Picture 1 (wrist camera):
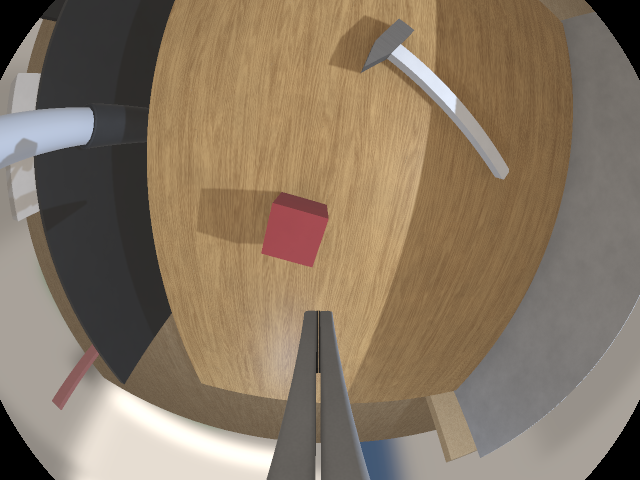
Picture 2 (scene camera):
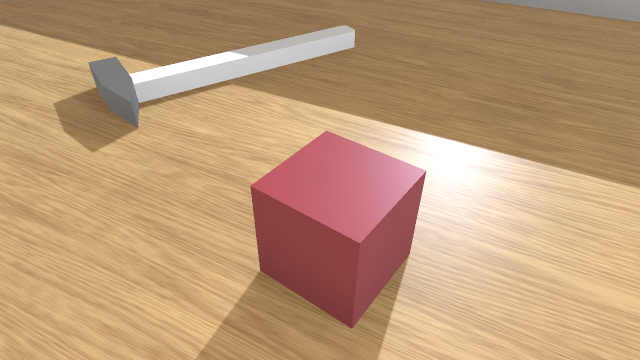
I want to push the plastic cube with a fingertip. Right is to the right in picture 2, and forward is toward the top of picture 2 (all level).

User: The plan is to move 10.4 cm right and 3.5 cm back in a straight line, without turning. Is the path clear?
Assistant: Yes
